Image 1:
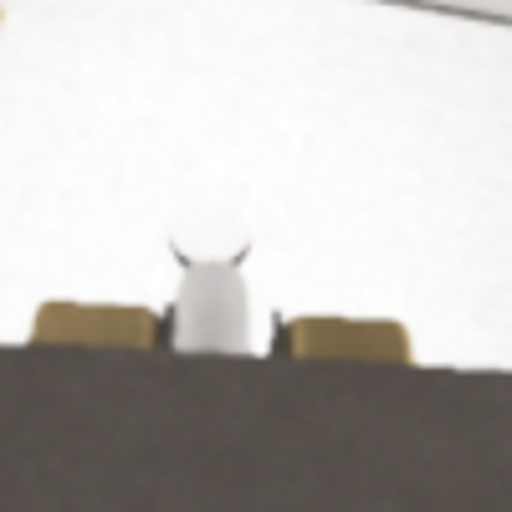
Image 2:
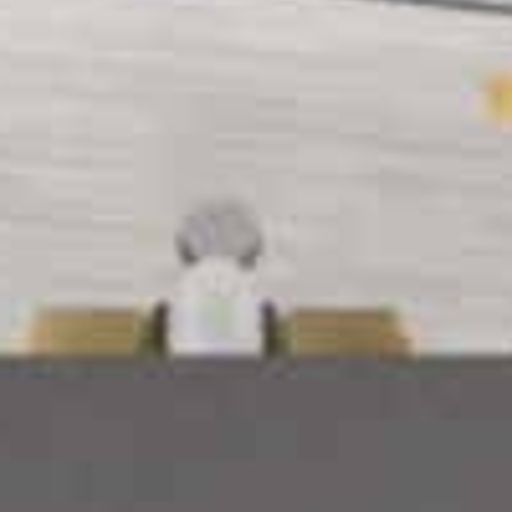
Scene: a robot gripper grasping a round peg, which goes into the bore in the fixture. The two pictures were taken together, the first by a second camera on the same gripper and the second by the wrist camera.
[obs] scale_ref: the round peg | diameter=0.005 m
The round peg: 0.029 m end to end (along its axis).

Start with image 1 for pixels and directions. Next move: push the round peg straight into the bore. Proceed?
Yes. It's lined up and straight, so guide it straight in.
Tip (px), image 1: (212, 293)
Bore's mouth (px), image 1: (210, 239)
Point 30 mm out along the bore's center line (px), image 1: (209, 408)
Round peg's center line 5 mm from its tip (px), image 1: (213, 320)
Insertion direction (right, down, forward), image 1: [0.00, -0.35, 0.94]
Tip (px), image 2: (217, 295)
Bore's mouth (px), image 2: (219, 241)
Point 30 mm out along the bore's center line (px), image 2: (220, 409)
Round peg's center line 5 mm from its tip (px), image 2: (216, 322)
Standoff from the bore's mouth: 11.1 mm
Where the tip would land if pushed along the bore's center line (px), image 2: (217, 241)
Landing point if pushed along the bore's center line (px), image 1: (212, 239)
